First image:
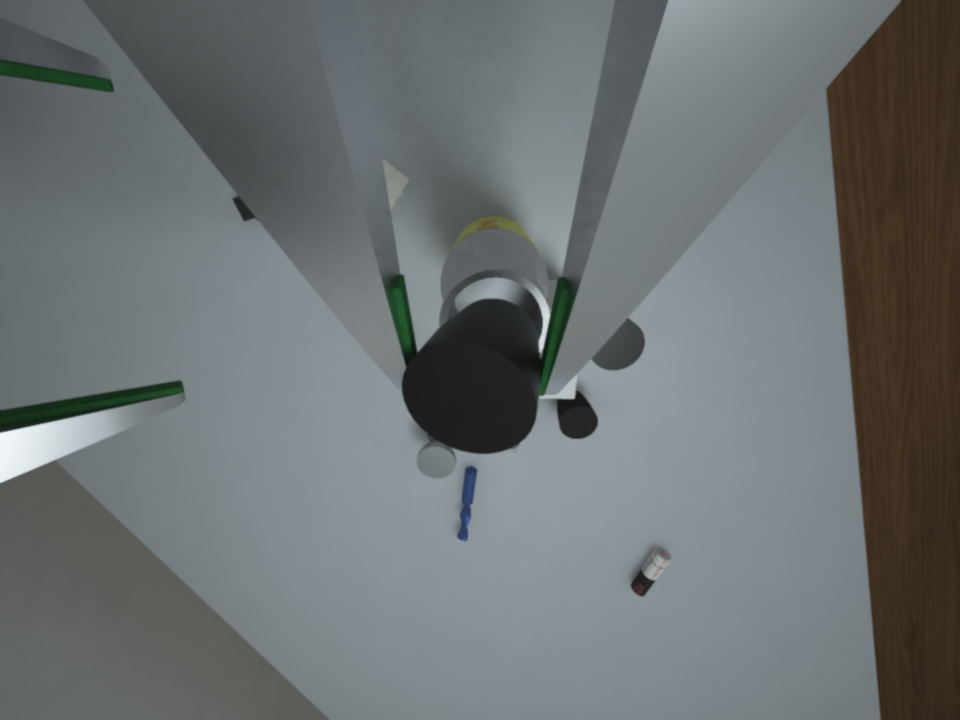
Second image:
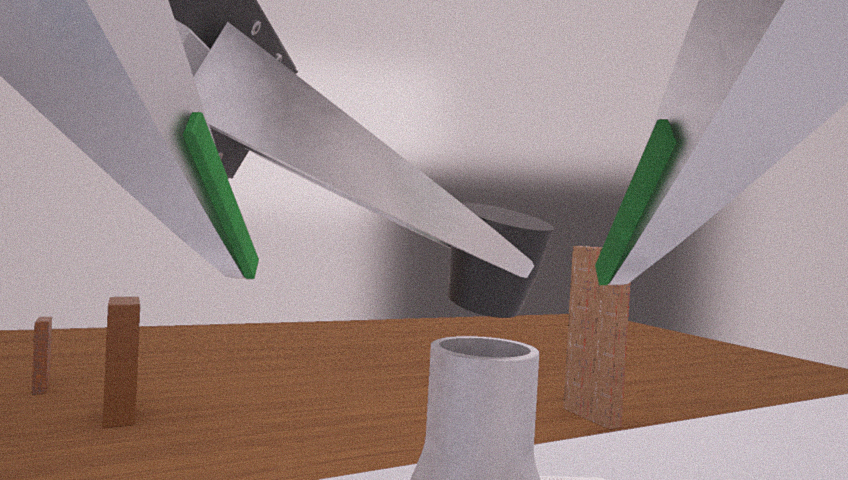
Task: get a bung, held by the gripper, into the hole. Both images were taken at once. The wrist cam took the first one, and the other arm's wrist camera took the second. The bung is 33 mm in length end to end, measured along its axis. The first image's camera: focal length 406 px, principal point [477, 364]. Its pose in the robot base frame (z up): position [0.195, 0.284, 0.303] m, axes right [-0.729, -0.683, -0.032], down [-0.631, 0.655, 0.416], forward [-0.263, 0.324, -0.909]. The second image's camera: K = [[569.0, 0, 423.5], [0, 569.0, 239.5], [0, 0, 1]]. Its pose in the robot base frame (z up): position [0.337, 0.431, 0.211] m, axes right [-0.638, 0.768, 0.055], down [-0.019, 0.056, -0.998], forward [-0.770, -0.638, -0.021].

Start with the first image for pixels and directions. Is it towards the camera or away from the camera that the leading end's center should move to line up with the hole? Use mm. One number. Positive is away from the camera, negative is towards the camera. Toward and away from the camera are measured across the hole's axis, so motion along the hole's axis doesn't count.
1.5
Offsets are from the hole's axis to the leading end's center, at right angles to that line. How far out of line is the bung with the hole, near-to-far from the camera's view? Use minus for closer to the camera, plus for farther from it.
-1.5 mm
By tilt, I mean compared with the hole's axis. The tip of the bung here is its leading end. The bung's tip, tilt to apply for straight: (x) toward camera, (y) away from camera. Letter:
y
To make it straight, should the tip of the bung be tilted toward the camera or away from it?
The tip should be tilted 8° away from the camera.
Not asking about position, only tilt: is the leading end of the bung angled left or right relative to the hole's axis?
right
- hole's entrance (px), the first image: [494, 325]
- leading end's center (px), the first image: [495, 337]
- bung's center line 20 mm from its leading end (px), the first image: [479, 373]
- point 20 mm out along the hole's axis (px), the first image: [495, 346]
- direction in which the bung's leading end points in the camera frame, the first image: [0.25, -0.54, 0.81]
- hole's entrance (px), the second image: [484, 346]
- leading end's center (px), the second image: [483, 302]
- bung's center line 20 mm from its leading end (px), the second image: [496, 251]
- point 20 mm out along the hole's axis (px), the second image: [487, 292]
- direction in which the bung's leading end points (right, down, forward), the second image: [-0.22, 0.95, 0.23]
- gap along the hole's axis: 16.2 mm
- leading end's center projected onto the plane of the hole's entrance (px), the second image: [480, 346]
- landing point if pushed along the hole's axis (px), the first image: [495, 321]
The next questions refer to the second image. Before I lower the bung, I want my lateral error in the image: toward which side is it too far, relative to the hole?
The left.
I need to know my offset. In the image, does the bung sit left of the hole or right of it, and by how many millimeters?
Left of it, 1.4 mm
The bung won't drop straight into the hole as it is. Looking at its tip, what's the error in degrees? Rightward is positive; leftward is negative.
-11°
